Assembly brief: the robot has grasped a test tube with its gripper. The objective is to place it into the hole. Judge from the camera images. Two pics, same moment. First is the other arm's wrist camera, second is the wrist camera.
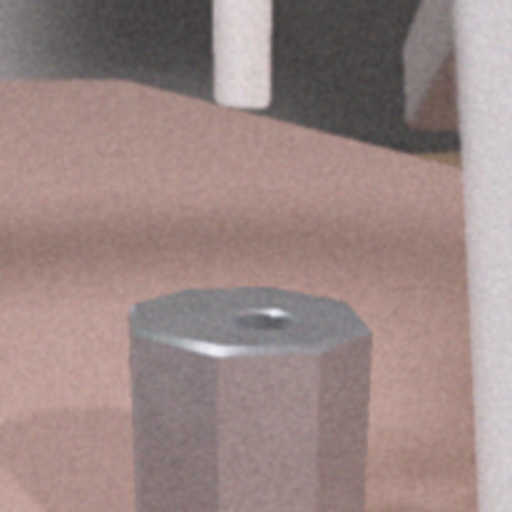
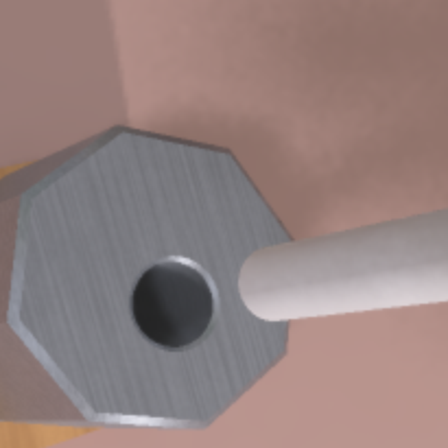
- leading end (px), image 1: [242, 104]
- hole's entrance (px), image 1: [262, 319]
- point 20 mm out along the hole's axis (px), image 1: [263, 207]
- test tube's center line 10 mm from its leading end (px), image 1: [242, 40]
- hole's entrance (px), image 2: [175, 303]
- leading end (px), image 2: [269, 284]
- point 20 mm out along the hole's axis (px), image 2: [236, 294]
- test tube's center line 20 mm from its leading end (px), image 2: [352, 270]
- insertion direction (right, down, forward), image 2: [-0.60, 0.06, 0.80]
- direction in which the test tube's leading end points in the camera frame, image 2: [-0.60, 0.06, 0.80]
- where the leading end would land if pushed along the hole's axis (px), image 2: [150, 303]
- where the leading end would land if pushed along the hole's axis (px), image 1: [242, 320]

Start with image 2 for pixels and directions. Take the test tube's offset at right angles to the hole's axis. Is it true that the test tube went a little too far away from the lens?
No

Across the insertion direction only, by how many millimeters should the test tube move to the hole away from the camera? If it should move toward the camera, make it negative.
+3.8 mm

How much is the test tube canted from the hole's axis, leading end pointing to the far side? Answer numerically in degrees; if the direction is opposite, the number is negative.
0

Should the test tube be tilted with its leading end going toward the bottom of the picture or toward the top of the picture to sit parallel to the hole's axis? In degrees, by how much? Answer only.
0 degrees

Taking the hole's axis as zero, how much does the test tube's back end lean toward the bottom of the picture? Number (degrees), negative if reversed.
0

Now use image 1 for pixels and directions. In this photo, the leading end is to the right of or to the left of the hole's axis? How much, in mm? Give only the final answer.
3.7 mm left

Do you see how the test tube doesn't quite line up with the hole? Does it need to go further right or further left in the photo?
It needs to go further right.
